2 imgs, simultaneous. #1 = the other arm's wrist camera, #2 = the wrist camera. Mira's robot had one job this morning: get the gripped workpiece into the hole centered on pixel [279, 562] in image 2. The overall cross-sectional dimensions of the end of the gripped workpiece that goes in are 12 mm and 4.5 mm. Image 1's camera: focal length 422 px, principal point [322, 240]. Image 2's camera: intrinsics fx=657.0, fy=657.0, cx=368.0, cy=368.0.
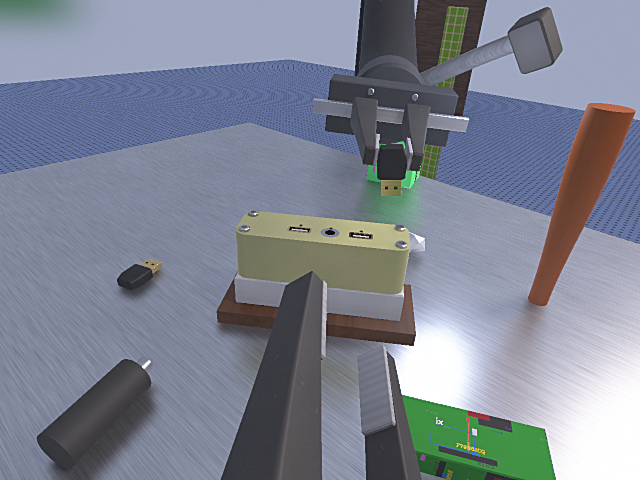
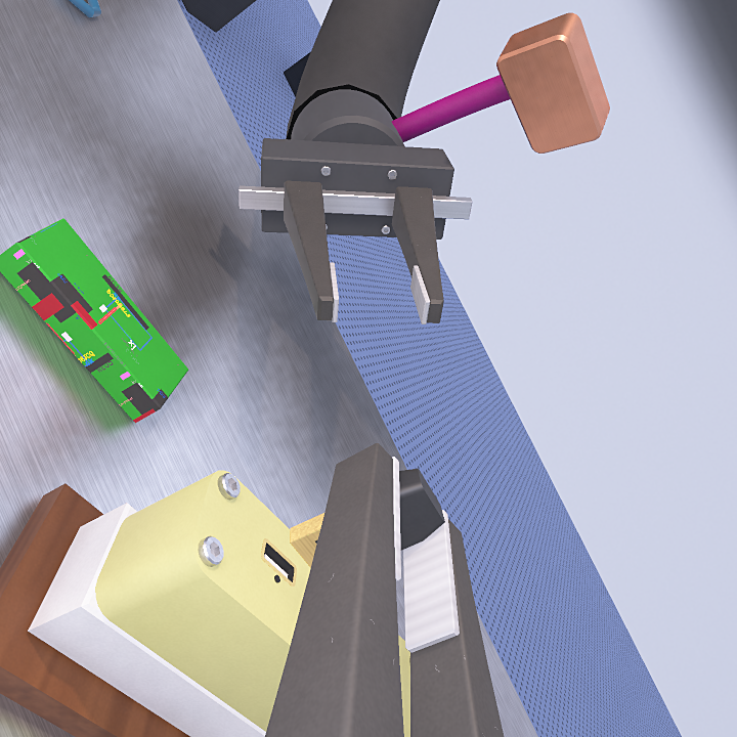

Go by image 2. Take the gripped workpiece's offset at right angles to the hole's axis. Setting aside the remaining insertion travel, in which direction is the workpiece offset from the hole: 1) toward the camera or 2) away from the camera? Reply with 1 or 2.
1
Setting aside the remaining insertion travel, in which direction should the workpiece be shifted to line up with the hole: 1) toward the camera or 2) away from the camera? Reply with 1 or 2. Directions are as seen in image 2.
2
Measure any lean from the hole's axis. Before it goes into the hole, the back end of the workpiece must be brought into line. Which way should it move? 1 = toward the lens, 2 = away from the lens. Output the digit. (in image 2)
1
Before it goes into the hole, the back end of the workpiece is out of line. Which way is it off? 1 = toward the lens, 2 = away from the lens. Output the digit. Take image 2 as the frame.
2
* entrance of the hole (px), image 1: [360, 235]
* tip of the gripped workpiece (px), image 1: [390, 194]
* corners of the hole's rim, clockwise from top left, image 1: [350, 232], [371, 234], [371, 238], [350, 236]
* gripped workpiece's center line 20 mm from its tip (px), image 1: [391, 164]
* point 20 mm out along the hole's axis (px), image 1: [364, 205]
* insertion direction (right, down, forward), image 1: [-0.05, 0.87, 0.50]
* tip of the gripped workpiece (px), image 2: [303, 552]
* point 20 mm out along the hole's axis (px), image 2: [342, 535]
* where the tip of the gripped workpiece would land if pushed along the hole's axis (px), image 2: [228, 584]
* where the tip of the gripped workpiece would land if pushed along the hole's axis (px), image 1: [386, 225]
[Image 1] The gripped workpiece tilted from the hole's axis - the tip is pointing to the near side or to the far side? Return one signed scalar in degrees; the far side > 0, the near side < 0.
8.2
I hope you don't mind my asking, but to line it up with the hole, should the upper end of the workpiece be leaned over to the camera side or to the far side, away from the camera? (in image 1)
Far side
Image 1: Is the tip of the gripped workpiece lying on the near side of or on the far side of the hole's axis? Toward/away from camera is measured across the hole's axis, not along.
far side
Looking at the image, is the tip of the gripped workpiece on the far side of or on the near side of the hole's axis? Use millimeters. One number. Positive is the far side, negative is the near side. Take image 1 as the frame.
17.4
